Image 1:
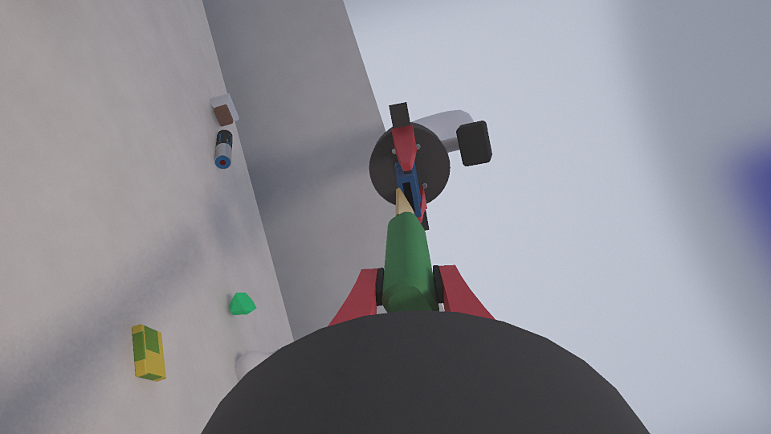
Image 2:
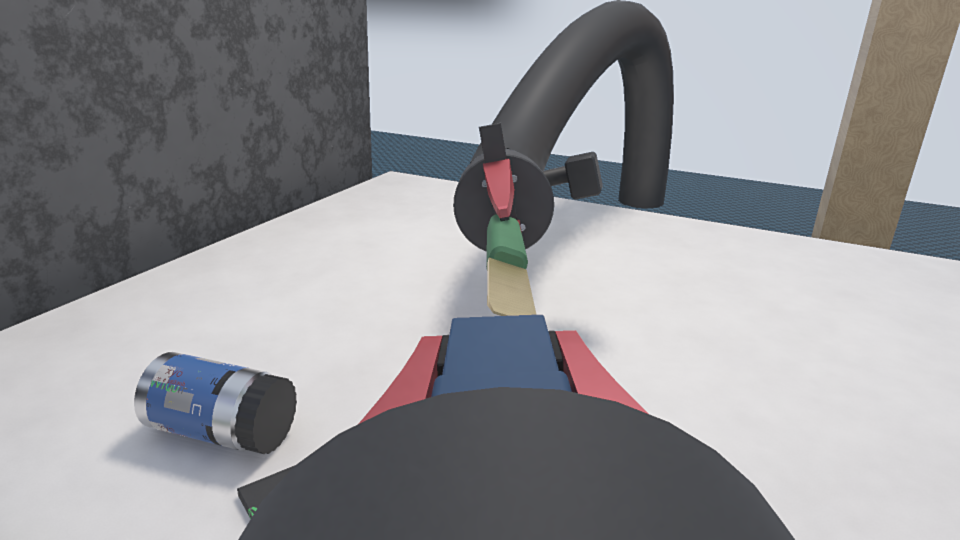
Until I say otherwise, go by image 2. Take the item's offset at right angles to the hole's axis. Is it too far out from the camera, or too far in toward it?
Too far out from the camera, 2.0 mm.
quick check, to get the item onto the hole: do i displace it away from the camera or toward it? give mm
toward the camera, 2.0 mm
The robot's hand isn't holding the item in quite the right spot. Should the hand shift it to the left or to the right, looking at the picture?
It should shift it to the left.
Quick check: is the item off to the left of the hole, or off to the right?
It's off to the right.
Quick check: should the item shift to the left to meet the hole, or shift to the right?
It should shift to the left.
